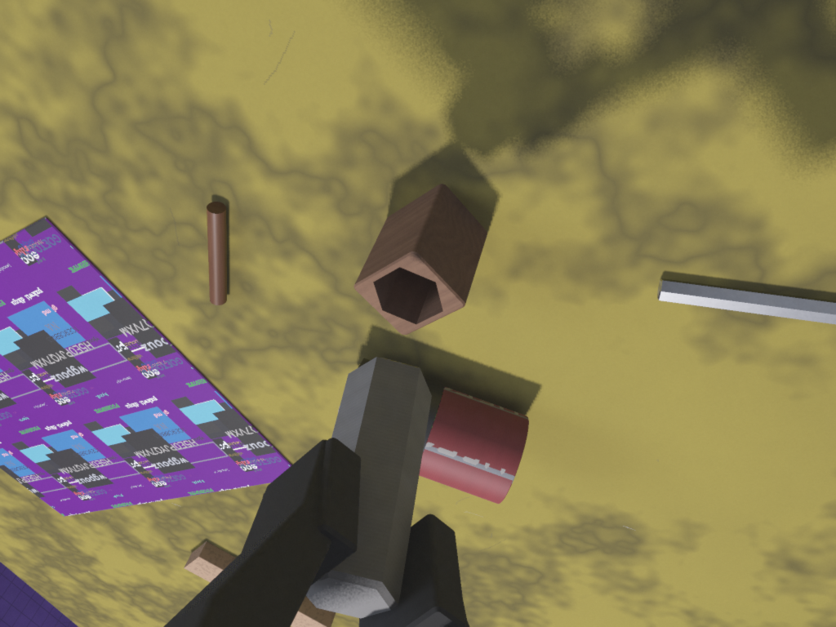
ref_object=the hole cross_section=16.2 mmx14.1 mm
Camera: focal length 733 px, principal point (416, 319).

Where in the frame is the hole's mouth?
(408, 296)

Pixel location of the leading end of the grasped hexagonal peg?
(391, 381)

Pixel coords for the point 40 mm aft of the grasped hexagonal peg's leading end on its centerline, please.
(346, 594)

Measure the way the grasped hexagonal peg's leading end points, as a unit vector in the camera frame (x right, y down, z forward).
[0.14, -0.72, 0.68]

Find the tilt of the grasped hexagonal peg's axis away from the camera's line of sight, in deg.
53 deg

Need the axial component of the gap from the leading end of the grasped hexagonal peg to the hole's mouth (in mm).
27 mm

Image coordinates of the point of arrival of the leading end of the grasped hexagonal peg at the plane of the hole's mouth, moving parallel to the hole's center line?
(427, 285)

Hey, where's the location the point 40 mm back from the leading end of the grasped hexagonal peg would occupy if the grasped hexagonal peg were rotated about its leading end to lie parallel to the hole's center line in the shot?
(314, 582)

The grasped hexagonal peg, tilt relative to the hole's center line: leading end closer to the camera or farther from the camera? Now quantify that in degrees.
closer, 1 deg

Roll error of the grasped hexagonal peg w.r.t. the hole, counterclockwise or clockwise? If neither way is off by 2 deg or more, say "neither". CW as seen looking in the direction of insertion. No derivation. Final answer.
counterclockwise

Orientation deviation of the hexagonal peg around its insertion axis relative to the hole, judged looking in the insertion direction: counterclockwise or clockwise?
counterclockwise

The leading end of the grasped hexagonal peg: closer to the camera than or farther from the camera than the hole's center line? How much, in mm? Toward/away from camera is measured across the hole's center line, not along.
closer, 5 mm

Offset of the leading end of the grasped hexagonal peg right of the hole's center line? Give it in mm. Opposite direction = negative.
3

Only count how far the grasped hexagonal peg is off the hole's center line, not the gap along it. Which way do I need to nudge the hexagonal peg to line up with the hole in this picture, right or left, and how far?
Left, 3 mm

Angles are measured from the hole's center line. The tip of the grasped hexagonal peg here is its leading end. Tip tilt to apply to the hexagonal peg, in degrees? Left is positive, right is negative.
-7°

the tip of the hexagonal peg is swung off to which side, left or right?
left
